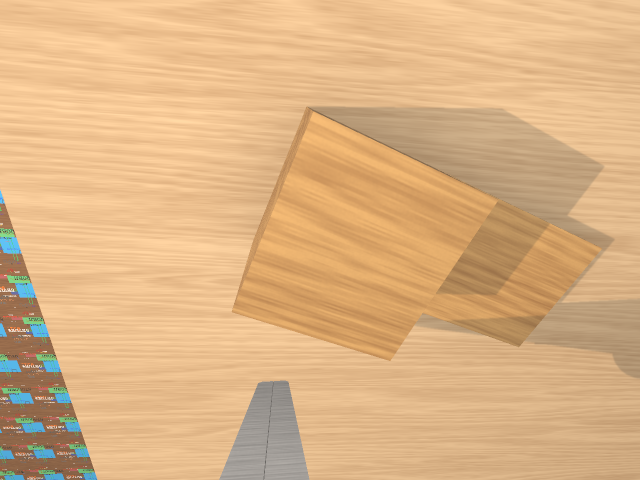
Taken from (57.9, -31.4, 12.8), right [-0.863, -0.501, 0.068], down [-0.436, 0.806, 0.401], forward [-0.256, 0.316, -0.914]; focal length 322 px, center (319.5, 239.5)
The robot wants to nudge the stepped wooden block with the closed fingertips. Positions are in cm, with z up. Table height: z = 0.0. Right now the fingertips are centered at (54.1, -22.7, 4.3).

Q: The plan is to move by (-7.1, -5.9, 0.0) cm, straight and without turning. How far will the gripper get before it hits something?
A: All the way
